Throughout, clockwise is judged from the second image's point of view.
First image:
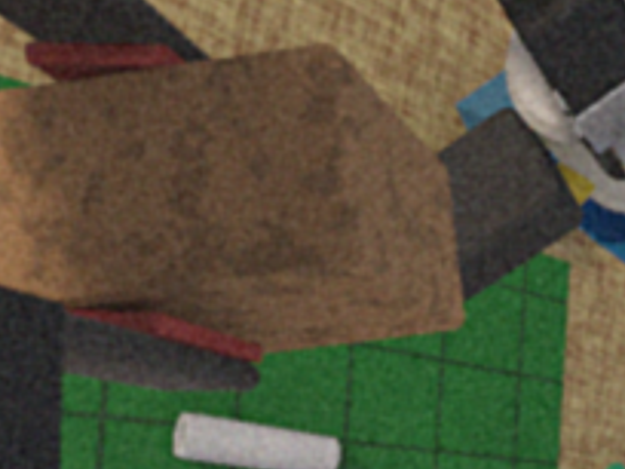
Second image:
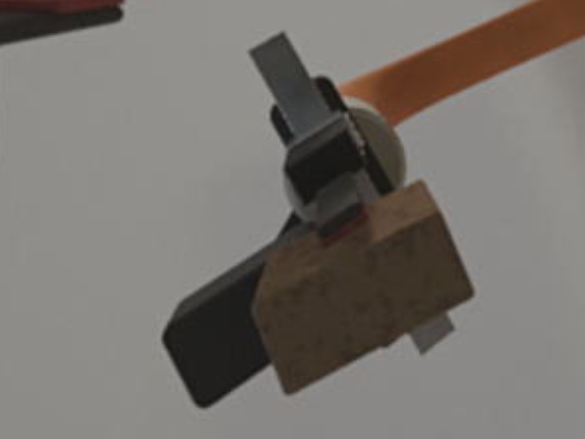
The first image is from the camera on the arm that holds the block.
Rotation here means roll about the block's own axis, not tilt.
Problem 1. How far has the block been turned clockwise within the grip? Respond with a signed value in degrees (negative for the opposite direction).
8
